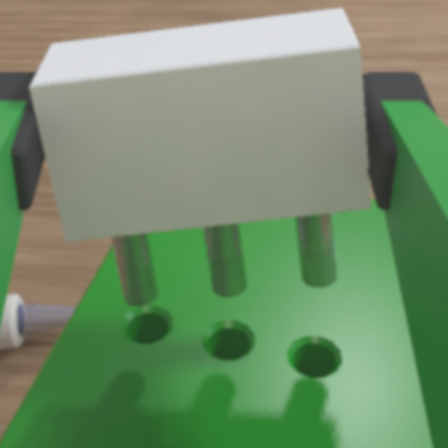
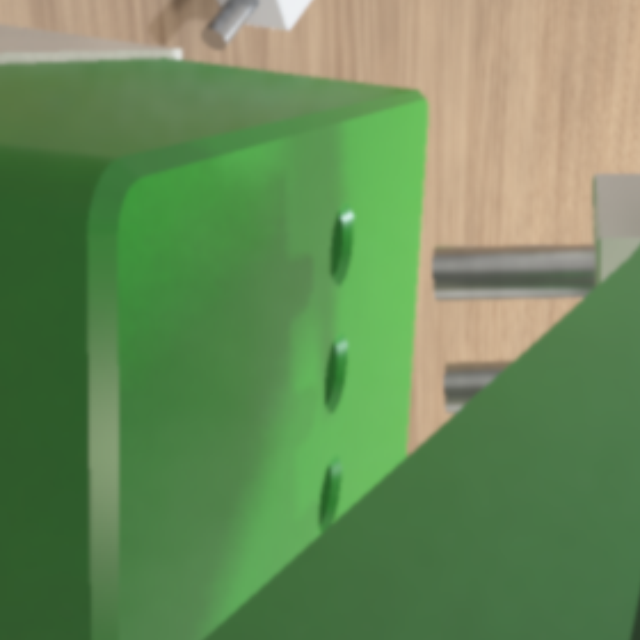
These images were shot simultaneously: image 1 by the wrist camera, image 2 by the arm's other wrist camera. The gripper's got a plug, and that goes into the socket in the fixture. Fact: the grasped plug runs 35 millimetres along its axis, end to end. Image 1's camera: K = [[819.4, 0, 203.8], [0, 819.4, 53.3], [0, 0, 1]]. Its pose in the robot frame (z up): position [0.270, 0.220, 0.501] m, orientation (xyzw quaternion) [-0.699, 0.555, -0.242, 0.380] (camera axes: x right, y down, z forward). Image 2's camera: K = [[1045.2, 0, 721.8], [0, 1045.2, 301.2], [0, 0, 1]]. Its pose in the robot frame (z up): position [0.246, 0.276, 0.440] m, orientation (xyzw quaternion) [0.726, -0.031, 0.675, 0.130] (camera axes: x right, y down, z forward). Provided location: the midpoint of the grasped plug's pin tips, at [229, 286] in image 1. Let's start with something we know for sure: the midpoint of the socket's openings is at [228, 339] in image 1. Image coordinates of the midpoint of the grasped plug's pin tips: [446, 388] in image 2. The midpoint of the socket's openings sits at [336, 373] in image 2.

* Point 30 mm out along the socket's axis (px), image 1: [222, 161]
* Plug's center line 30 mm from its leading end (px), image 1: [199, 81]
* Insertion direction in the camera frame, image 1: [0.04, 0.89, 0.46]
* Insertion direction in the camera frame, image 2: [-0.99, -0.11, -0.11]
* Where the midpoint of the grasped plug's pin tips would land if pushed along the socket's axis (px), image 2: [336, 377]
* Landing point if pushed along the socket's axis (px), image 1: [231, 340]
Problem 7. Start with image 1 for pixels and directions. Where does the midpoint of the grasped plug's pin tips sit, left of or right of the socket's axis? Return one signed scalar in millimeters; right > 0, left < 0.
0.4
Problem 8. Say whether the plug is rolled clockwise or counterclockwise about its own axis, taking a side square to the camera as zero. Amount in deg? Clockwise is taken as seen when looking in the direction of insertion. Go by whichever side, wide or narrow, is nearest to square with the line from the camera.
Clockwise, 4 deg
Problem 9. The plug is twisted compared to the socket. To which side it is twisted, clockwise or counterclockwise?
Counterclockwise
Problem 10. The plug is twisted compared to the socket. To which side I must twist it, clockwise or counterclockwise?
Clockwise
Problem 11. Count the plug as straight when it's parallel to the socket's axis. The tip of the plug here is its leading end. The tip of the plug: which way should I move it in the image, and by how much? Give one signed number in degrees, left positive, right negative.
5°
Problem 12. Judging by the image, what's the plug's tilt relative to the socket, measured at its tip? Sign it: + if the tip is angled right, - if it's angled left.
5°
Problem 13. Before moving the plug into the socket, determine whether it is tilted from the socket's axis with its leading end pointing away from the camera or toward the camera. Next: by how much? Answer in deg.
Toward, 6 deg
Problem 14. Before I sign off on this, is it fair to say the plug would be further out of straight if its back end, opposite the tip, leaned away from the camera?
Yes
